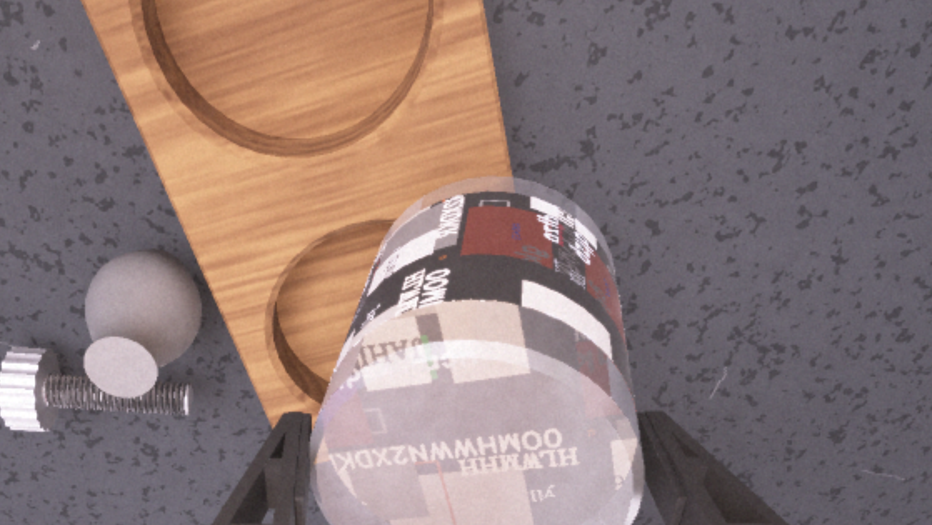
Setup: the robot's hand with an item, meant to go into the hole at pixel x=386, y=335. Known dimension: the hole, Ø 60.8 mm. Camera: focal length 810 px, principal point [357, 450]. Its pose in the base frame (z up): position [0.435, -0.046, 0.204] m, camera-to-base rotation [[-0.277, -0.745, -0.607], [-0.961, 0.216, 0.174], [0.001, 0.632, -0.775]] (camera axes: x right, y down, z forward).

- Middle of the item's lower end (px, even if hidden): [490, 291]
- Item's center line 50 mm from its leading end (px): [477, 408]
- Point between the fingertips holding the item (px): [471, 428]
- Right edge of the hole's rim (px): [500, 315]
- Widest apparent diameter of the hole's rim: 229 px
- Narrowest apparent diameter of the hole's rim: 197 px
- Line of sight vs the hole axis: 31°
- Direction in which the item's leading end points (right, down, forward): [0.18, -0.62, 0.77]
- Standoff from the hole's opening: 7.1 mm
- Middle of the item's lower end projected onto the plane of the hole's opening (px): [486, 278]
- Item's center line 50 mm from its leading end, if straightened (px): [522, 412]
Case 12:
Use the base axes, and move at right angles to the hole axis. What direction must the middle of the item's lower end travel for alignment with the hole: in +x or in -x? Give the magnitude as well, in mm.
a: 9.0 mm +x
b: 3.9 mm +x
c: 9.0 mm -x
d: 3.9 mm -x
c
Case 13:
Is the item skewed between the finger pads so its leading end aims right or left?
Right
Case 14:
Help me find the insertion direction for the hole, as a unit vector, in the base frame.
[0.00, 0.00, -1.00]
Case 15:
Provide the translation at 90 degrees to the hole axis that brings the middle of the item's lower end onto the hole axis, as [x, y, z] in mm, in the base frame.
[-9.0, 28.8, 0.0]
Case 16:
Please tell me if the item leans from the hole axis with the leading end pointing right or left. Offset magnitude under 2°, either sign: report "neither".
Right
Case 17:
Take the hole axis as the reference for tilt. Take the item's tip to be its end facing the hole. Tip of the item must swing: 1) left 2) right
1
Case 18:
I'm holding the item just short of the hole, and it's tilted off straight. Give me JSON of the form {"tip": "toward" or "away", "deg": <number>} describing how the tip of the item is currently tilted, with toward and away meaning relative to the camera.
{"tip": "away", "deg": 2}
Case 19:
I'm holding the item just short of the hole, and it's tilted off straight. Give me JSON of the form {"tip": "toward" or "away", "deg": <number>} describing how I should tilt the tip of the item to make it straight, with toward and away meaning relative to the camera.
{"tip": "toward", "deg": 2}
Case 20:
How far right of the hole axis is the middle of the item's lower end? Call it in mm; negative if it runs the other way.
27.9
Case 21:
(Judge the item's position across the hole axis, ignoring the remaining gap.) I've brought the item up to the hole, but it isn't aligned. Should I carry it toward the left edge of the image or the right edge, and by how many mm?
The left edge, 27.9 mm
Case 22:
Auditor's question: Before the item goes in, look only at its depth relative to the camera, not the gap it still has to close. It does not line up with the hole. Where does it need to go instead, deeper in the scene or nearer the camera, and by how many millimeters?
Deeper in the scene, 11.5 mm
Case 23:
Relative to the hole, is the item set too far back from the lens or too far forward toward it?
Too far forward toward the lens, 11.5 mm.
